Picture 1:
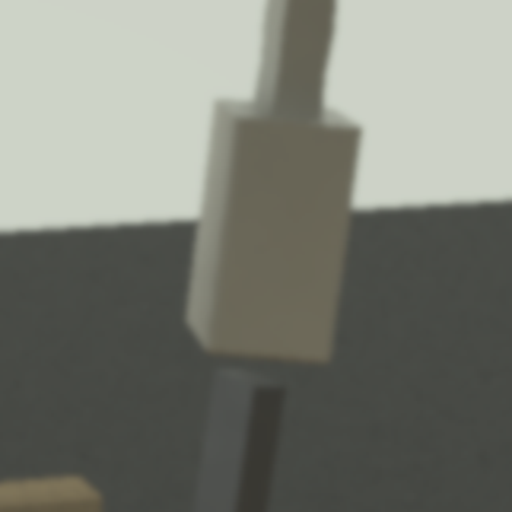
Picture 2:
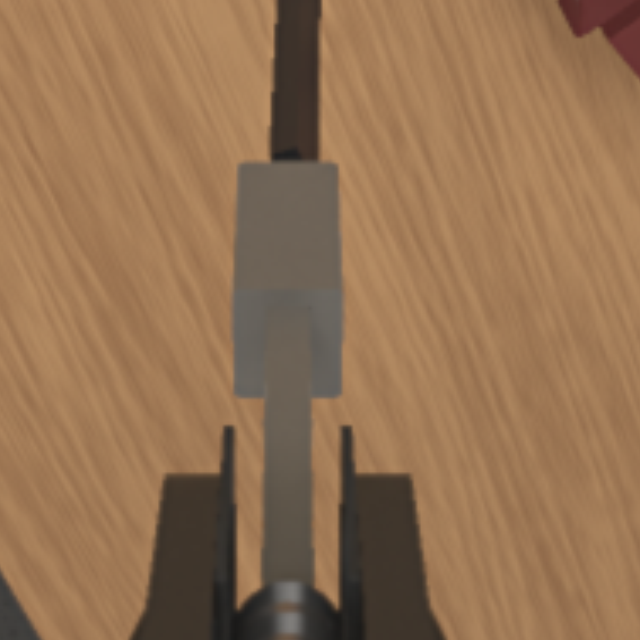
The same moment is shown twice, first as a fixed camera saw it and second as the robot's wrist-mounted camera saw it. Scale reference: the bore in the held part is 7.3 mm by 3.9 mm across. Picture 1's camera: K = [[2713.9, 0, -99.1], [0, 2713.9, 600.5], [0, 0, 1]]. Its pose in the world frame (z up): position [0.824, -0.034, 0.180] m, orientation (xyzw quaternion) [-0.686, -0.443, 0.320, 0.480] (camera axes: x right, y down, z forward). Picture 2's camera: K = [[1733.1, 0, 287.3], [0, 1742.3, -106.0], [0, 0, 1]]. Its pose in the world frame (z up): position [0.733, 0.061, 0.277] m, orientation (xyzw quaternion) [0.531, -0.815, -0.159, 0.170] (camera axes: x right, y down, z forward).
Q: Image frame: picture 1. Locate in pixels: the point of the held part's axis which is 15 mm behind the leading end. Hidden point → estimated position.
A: (278, 176)
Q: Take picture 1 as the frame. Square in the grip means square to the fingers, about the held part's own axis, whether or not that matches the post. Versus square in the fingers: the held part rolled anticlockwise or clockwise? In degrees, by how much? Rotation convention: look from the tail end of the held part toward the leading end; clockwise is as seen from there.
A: 0.0 degrees
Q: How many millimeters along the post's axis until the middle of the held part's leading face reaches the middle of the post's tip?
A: 2.6 mm
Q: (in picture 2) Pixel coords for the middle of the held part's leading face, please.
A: (287, 213)
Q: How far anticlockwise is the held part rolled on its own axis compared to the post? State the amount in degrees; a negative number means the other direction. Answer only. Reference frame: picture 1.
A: -22.3
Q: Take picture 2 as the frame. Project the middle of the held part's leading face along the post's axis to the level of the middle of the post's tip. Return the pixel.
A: (288, 198)
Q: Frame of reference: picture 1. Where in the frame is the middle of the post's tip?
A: (250, 378)
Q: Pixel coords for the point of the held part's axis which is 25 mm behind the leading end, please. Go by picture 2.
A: (287, 376)
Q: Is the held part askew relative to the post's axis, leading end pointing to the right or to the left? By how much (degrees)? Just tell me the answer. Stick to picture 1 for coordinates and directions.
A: 1.1 degrees right
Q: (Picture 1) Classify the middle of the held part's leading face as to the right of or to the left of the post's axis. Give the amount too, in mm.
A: 0.0 mm
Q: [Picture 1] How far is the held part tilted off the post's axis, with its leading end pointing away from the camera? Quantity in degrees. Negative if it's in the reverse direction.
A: 0.7
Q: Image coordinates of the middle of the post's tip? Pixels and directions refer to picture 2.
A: (294, 173)
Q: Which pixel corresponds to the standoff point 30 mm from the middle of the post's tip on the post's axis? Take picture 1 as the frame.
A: (302, 37)
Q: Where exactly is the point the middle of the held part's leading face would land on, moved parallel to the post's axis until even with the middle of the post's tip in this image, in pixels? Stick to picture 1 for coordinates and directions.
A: (251, 371)
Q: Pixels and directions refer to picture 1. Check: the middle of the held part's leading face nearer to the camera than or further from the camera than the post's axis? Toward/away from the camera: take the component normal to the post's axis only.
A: further
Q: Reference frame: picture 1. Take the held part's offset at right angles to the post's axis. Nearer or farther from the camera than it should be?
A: farther
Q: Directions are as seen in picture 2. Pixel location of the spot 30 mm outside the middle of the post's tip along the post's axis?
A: (288, 370)
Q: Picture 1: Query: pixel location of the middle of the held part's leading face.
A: (256, 342)
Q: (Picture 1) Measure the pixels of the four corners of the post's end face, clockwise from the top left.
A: (215, 369), (247, 369), (286, 387), (253, 386)
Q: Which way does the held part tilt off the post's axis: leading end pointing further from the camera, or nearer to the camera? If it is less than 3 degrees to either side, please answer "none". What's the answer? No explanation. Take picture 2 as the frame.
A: none
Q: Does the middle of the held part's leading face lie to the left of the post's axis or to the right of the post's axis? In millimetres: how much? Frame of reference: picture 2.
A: 0.6 mm left
